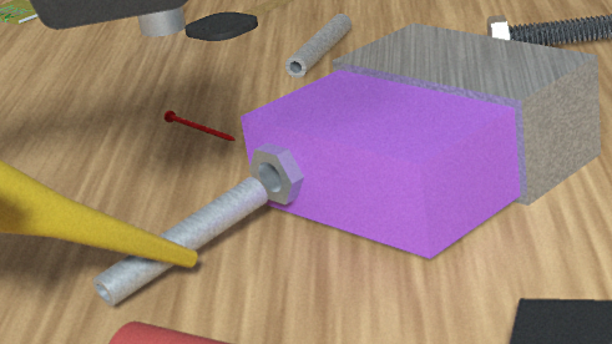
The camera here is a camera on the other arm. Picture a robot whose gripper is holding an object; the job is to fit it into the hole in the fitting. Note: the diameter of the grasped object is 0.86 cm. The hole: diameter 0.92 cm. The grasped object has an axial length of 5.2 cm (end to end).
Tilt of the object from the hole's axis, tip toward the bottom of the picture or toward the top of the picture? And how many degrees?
4.6 deg up
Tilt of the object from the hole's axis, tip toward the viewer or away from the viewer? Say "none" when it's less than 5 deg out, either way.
toward
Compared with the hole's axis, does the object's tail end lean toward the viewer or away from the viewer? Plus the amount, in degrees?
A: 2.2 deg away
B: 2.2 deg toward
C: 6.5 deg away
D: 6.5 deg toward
C
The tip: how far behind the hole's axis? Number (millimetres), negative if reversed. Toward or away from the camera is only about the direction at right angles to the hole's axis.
2
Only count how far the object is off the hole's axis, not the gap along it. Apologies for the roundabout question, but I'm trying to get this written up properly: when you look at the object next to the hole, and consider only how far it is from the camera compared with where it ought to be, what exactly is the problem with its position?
It's too far from the camera
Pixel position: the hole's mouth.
(269, 177)
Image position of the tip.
(257, 190)
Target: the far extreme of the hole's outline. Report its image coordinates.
(261, 181)
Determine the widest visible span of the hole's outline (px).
33
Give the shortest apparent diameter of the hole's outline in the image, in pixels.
19
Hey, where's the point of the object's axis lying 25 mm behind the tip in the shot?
(186, 237)
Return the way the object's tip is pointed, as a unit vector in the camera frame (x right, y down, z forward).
[0.64, -0.50, 0.59]
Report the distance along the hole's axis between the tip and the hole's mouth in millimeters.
5 mm
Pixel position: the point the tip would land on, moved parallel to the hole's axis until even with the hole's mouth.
(269, 183)
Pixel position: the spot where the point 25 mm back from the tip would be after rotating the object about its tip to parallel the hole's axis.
(186, 228)
